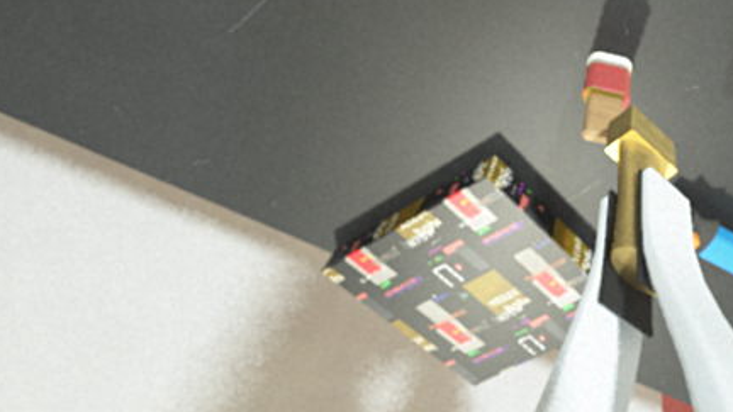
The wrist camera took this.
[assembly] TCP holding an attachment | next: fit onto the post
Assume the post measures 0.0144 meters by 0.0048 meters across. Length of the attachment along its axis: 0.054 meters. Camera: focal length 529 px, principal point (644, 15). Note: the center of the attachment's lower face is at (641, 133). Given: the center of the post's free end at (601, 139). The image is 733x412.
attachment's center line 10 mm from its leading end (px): (641, 152)
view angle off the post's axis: 38°
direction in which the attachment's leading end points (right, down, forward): [-0.02, -0.39, 0.92]
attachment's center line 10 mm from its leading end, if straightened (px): (641, 153)
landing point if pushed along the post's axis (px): (641, 115)
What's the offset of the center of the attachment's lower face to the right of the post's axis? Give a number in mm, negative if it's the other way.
+13
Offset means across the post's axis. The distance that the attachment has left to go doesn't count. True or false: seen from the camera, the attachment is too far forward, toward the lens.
True
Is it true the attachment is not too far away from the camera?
Yes
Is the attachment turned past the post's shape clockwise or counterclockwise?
clockwise
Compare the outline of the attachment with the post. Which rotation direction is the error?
Clockwise
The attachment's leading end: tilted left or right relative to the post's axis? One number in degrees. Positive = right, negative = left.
-1
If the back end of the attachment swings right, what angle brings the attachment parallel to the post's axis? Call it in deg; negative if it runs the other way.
-1
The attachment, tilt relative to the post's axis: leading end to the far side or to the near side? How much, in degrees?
far side, 2°
